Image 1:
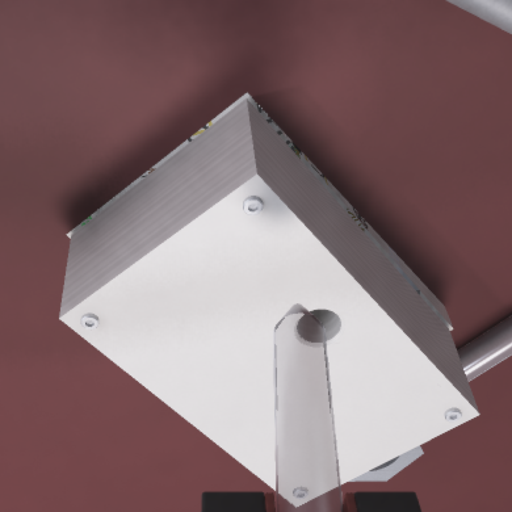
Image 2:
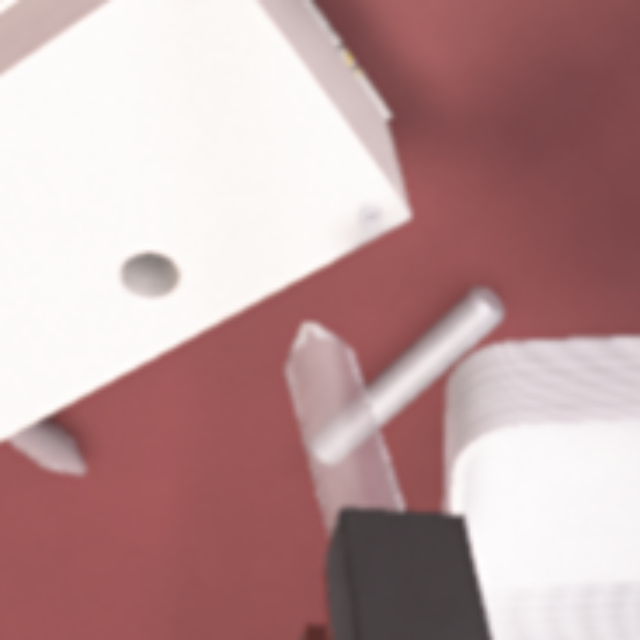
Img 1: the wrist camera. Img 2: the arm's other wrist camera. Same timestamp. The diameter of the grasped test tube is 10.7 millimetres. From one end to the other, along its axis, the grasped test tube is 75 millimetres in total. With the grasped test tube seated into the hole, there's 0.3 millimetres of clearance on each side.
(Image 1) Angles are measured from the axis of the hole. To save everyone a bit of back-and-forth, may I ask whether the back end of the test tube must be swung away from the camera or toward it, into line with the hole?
Away
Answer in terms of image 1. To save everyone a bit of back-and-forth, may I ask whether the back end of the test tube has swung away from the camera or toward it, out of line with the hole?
Toward
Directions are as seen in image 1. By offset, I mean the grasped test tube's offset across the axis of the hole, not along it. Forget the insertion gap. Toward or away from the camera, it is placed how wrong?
Too much toward the camera
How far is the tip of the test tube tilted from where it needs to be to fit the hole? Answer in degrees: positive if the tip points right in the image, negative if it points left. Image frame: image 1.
+3.3°
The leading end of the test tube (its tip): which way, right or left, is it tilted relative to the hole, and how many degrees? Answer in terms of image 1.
Right, 3.3°
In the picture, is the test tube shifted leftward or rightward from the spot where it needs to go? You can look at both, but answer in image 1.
It's shifted leftward.
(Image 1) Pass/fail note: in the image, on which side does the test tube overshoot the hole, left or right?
Left
